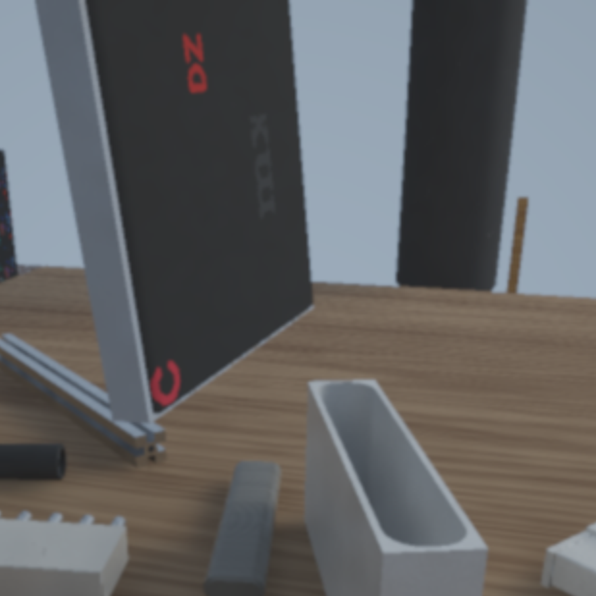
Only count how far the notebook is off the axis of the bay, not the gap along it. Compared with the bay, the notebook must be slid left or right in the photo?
Right
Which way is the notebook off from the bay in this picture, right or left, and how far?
Left, 30.6 mm
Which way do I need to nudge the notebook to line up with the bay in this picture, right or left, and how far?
Right, 30.6 mm
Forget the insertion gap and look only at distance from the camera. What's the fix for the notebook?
Move it toward the camera.
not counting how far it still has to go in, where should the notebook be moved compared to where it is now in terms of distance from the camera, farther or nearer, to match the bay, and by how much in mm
nearer, 14.7 mm
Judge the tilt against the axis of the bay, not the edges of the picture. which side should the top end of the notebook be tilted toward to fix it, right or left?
right
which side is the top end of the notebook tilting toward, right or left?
left
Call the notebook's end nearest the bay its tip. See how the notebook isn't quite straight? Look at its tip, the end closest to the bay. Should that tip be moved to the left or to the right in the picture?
Left
